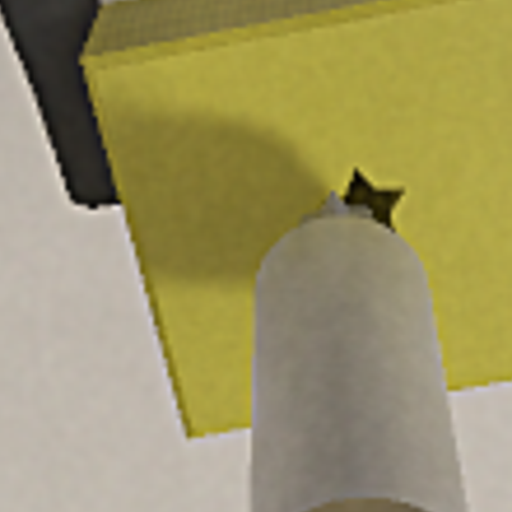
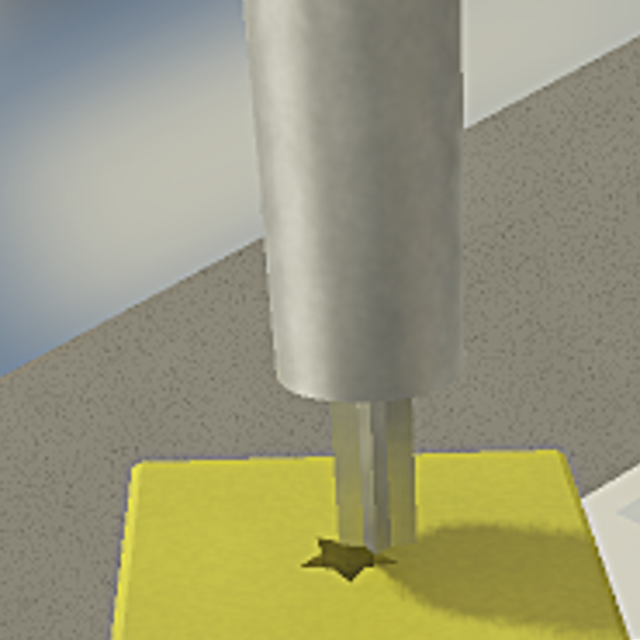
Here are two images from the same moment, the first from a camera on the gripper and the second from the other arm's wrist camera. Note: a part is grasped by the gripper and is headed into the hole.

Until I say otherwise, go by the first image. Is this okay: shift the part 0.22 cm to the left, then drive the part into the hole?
No. That move goes the wrong way. Swing the part's back end 3 degrees to the left and 5 degrees nearer to the camera, pivoting on its tip. Twist it 6 degrees anticlockwise, as seen from its back end. Shift the part 0.22 cm to the right. Then push it straight in.
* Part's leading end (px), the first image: (336, 222)
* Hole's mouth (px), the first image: (364, 211)
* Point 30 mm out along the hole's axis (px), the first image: (360, 369)
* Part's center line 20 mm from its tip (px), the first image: (345, 344)
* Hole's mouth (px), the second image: (348, 556)
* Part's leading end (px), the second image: (378, 539)
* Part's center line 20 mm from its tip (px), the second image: (365, 269)
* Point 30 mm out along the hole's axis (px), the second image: (342, 149)
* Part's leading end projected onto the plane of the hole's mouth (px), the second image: (378, 556)
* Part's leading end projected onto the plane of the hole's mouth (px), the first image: (336, 215)
